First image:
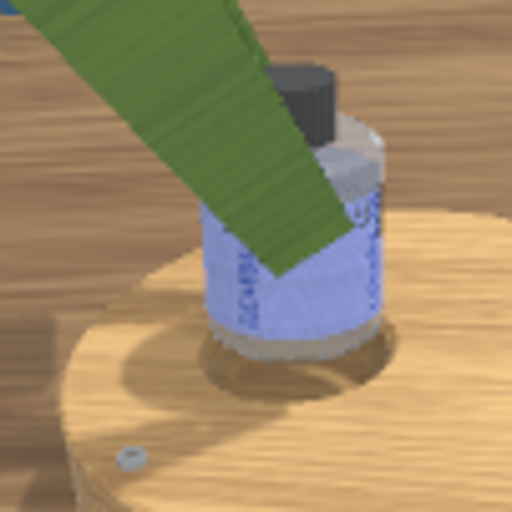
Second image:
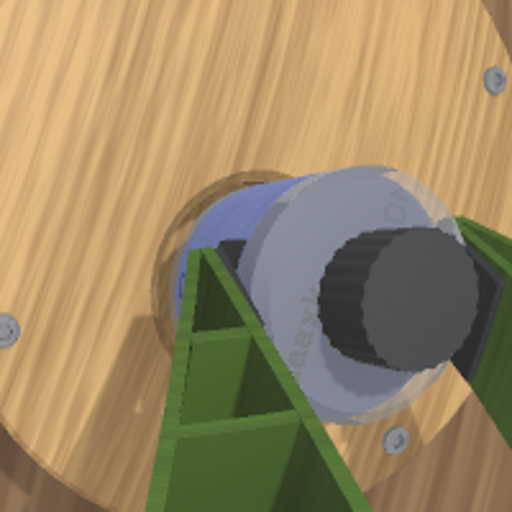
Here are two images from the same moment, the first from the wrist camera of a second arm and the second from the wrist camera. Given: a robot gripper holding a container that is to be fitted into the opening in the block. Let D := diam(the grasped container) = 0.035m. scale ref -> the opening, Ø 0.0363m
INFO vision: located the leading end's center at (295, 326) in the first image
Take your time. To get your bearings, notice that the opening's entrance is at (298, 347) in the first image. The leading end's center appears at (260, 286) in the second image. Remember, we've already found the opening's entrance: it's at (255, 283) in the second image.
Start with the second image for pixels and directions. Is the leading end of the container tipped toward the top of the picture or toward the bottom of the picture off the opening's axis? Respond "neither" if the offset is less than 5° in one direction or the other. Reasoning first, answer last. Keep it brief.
Leading end at (260, 286)
50 mm back along its center line: (413, 299)
If it were straight, that would be at (430, 323)
The difference has a component of 20.6 px toward the top of the picture
At about 8.31 px/mm, that's 20.6 / 8.31 = 2.5 mm
Its tail end leans asin(2.5 / 50) = 3° that way, so its leading end points toward the bottom of the picture
Answer: neither
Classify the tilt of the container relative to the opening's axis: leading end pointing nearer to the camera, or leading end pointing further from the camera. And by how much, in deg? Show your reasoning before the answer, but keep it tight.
Leading end at (260, 286)
50 mm back along its center line: (413, 299)
If it were straight, that would be at (430, 323)
The difference has a component of 21.5 px nearer to the camera
At about 6.14 px/mm, that's 21.5 / 6.14 = 3.5 mm
Its tail end leans asin(3.5 / 50) = 4° that way, so its leading end points further from the camera
Answer: Further, 4°
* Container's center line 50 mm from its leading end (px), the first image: (289, 87)
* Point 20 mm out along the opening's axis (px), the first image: (289, 259)
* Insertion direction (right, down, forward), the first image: [0.03, 0.85, 0.52]
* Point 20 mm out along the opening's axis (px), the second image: (309, 295)
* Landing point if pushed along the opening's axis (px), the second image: (250, 283)
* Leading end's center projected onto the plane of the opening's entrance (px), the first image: (297, 344)
